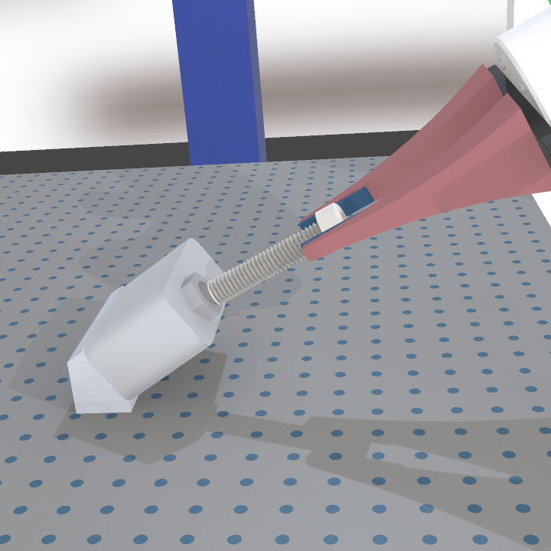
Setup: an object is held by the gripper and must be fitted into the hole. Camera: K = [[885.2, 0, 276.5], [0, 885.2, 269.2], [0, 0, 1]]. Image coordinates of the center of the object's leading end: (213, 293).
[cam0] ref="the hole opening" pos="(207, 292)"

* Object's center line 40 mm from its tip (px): (292, 250)
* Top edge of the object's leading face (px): (207, 281)
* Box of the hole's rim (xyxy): [198, 281, 216, 304]
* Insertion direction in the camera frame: [-0.78, 0.55, 0.29]
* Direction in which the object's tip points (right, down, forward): [-0.85, 0.47, 0.23]
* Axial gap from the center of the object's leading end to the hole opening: 2.0 mm
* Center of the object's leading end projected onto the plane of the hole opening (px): (210, 295)
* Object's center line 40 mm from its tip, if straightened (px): (286, 241)
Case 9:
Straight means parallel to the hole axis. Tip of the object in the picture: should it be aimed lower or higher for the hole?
lower
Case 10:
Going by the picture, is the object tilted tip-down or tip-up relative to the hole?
tip-up
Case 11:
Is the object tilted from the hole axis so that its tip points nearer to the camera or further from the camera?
Nearer
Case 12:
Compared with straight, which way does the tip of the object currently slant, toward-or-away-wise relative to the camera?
Toward the camera
